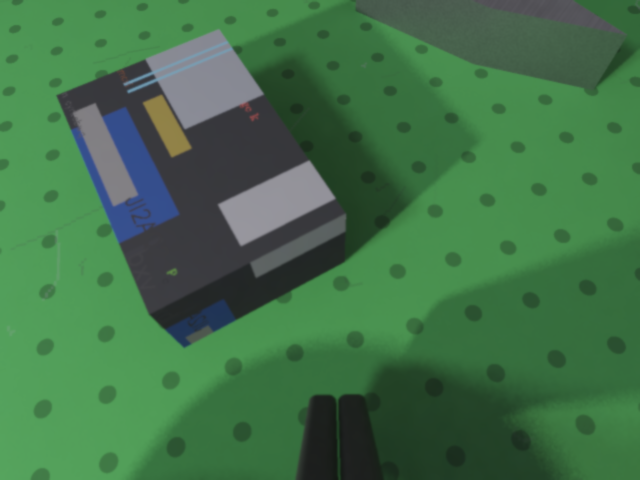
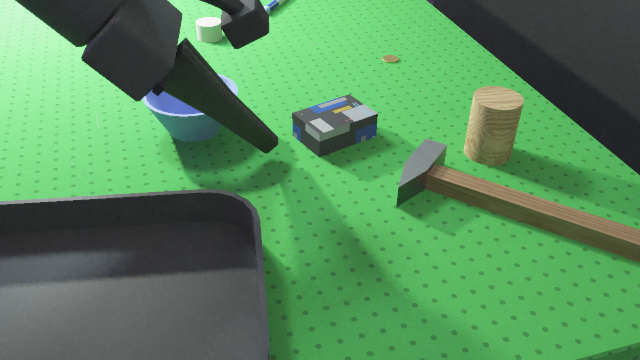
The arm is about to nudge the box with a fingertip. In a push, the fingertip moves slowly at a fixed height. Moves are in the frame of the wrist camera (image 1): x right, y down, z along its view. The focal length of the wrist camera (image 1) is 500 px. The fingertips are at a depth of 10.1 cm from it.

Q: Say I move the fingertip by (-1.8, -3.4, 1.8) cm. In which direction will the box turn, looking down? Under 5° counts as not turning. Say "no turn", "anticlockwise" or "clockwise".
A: no turn

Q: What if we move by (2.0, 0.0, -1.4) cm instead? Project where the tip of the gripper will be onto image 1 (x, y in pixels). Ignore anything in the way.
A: (456, 457)

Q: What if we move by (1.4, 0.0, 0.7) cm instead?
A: (400, 415)

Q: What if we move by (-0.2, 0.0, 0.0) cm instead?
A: (330, 426)

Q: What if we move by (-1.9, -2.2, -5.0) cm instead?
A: (171, 391)

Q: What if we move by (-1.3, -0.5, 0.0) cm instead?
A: (271, 400)
